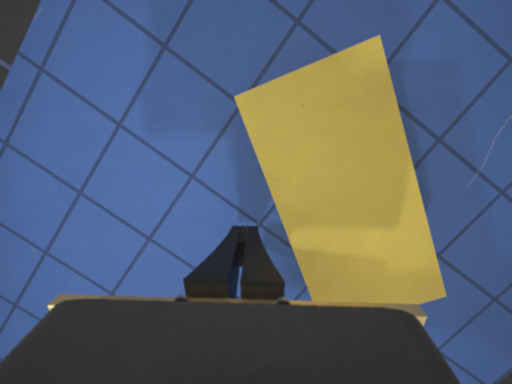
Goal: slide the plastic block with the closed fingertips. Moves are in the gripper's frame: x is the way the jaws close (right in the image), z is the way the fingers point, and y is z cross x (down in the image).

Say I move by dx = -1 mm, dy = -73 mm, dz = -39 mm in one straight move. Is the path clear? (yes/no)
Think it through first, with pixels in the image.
Path of the gripper's tip: (245, 237) to (229, 106)
Height above the table: 12 mm to 64 mm
Nothing is in the way.
Answer: yes
